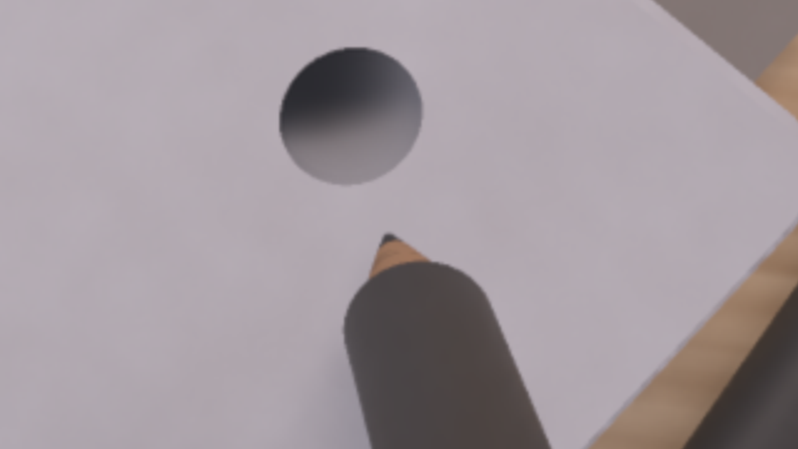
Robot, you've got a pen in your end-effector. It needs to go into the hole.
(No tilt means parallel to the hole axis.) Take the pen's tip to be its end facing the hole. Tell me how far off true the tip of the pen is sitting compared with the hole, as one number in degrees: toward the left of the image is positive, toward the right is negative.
-7°
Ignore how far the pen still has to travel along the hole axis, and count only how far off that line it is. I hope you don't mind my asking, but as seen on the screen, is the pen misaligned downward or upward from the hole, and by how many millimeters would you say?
Downward, 8 mm
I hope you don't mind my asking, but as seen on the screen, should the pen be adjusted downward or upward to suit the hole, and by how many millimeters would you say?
Upward, 8 mm
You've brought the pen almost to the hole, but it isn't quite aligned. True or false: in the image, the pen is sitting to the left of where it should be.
False
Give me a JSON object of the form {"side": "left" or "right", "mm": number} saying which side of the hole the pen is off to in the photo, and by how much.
{"side": "right", "mm": 2}
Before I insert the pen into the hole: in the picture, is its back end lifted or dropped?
Dropped
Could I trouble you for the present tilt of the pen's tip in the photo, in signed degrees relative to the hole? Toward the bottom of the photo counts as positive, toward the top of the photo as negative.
-3°
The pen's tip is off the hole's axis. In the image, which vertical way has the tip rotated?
Up
